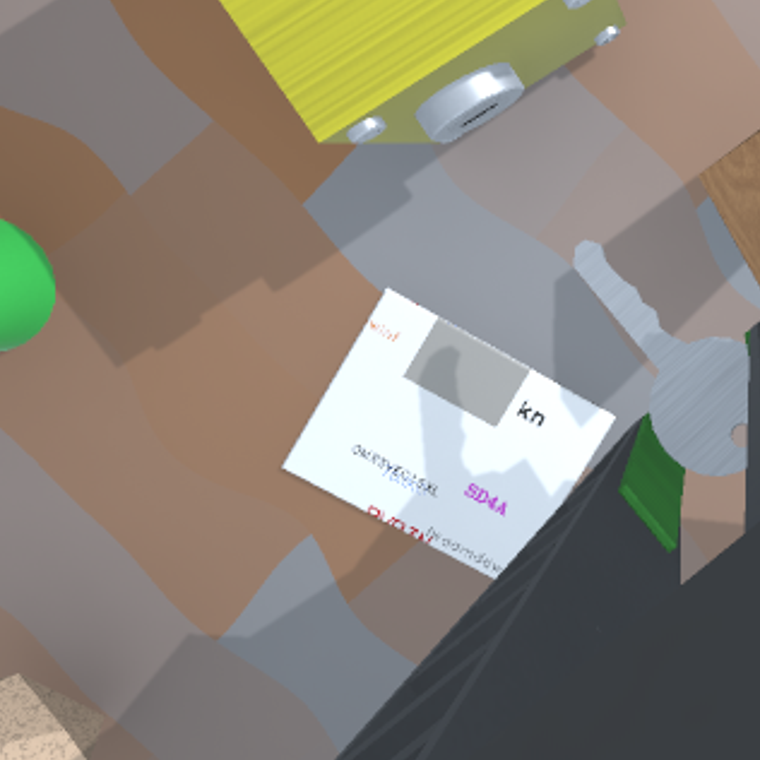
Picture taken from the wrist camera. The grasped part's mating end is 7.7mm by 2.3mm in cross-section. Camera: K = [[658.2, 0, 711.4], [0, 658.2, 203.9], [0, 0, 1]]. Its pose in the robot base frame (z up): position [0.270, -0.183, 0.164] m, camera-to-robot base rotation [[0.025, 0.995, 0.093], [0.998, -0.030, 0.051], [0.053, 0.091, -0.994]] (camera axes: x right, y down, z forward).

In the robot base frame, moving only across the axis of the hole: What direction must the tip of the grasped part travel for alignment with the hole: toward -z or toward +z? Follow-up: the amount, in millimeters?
0.3 mm -z
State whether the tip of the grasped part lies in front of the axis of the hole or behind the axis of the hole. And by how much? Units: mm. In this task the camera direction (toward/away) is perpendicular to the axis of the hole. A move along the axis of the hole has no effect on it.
Hard to tell from this view: probably between 7.0 mm in front and 4.0 mm behind. I'd look again from closer, or from another side.
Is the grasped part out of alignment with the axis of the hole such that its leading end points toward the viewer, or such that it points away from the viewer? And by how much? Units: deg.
30° away
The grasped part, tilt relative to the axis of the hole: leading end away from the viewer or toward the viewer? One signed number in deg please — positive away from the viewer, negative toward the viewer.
30
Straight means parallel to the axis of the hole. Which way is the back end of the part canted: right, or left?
It's canted right.
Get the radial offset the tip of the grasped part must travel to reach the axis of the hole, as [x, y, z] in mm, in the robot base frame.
[1.3, -2.3, -0.3]
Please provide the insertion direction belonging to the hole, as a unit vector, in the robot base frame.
[-0.86, -0.51, 0.00]
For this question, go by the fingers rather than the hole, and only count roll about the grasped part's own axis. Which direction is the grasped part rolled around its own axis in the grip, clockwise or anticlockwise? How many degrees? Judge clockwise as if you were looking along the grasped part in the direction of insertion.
Unclear from this view: probably between 36° clockwise and 7° clockwise. A closer look or another angle would help.
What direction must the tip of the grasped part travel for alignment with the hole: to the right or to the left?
left
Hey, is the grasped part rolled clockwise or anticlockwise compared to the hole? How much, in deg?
Can't tell exactly from this view: somewhere between 35° clockwise and 6° clockwise. I'd look again from closer, or from another side.
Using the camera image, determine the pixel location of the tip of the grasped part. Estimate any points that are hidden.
(581, 245)
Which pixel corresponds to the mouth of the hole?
(479, 114)
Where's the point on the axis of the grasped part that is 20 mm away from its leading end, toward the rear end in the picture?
(643, 318)
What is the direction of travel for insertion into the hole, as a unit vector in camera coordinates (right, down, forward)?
[-0.53, -0.84, -0.11]
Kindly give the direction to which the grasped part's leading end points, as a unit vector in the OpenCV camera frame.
[-0.65, -0.66, 0.37]
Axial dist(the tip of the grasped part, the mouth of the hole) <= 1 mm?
no
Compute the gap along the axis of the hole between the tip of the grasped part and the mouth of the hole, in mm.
32.1
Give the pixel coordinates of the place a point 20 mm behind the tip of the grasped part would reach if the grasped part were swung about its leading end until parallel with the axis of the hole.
(635, 327)
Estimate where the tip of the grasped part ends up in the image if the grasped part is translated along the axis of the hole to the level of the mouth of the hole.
(490, 107)
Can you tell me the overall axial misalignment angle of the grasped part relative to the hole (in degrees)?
30
